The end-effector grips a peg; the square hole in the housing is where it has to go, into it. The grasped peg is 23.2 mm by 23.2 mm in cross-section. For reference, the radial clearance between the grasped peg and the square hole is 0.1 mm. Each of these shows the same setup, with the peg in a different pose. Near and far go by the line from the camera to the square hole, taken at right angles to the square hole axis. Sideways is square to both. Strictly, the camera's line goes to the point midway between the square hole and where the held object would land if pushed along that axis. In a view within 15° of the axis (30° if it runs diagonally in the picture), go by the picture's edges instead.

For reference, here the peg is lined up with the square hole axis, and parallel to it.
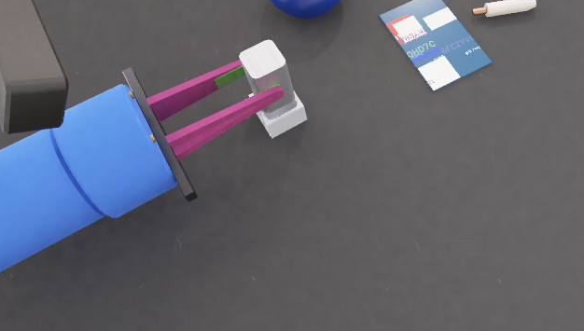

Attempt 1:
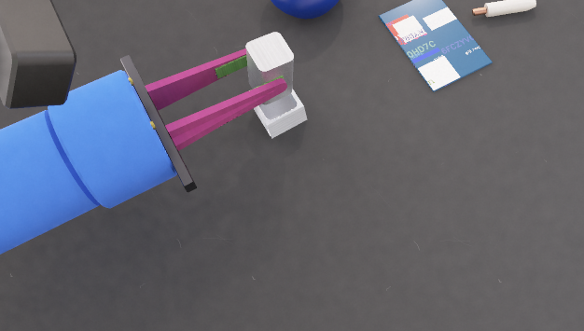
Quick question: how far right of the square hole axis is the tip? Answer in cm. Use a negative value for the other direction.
-0.04
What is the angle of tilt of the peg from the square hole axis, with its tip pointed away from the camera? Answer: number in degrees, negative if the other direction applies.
5
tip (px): (270, 86)
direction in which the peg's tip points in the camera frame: [-0.15, 0.45, 0.88]

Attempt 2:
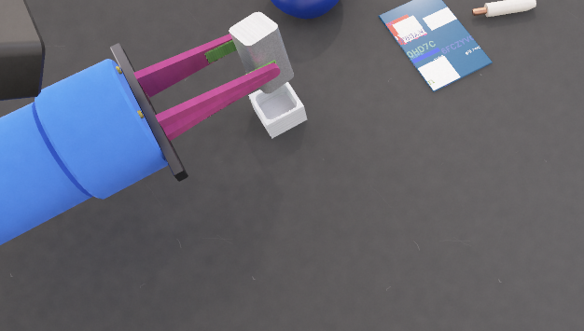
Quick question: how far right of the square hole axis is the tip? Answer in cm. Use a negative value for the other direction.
0.22
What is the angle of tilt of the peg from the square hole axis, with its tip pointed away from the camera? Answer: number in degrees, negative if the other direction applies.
-12
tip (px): (271, 76)
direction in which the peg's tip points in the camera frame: [0.12, 0.63, 0.76]
